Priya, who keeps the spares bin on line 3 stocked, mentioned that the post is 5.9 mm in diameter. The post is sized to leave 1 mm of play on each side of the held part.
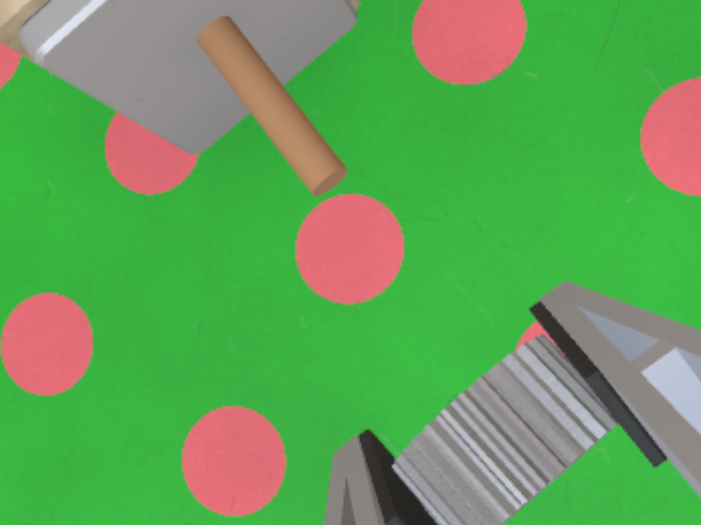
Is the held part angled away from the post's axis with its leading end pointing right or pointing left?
left

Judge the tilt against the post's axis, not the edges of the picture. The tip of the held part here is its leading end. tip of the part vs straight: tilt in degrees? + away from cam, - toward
+3°

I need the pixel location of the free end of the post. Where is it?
(330, 182)

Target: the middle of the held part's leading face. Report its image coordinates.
(468, 403)

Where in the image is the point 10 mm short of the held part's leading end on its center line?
(521, 462)

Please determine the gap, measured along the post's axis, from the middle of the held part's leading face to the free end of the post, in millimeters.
35.4

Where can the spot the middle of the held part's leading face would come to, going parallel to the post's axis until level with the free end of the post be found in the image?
(310, 194)

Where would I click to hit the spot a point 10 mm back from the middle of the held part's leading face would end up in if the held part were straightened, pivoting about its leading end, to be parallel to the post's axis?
(515, 466)
